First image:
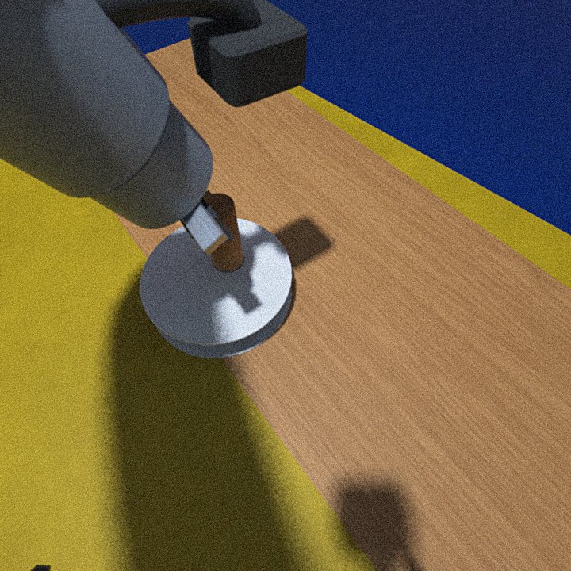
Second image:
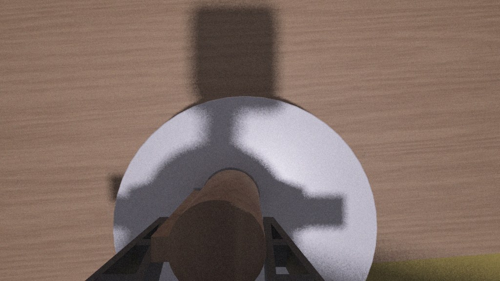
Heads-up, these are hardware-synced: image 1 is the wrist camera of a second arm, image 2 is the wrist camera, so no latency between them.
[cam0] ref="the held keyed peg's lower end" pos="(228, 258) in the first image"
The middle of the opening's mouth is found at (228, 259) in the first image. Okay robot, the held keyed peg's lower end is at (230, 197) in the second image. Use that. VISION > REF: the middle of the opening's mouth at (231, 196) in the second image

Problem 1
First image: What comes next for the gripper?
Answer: It's lined up and straight, so slide it straight in.
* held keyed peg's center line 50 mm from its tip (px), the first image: (217, 212)
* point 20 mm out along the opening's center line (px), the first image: (224, 243)
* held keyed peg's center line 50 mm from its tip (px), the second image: (219, 240)
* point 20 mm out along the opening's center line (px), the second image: (227, 208)
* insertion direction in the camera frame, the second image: [0.00, -0.02, 1.00]
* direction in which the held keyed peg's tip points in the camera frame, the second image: [0.00, -0.03, 1.00]
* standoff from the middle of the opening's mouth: 1.8 mm
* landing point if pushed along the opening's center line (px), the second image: (231, 196)
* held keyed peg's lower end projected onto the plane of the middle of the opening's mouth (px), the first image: (228, 259)
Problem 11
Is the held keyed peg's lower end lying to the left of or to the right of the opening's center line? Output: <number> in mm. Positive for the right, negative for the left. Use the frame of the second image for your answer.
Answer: 0.0
